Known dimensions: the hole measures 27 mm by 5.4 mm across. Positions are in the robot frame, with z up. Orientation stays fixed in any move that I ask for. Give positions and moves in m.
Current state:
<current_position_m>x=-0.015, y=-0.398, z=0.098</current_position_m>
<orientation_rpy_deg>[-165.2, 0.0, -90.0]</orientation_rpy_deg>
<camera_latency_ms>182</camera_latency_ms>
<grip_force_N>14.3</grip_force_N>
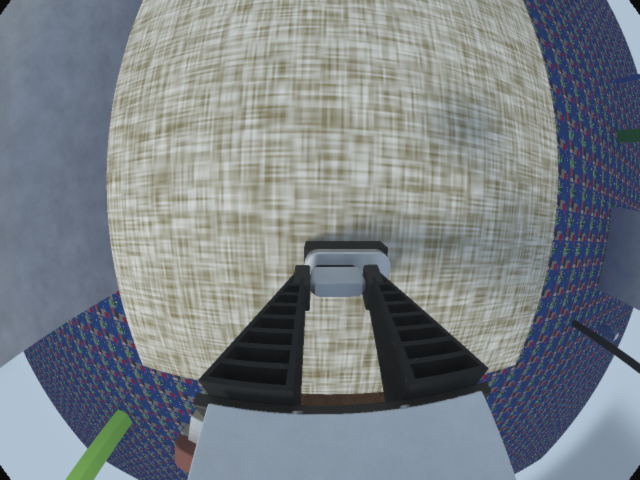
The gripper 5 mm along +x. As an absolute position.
x=-0.010, y=-0.398, z=0.098

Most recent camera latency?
182 ms
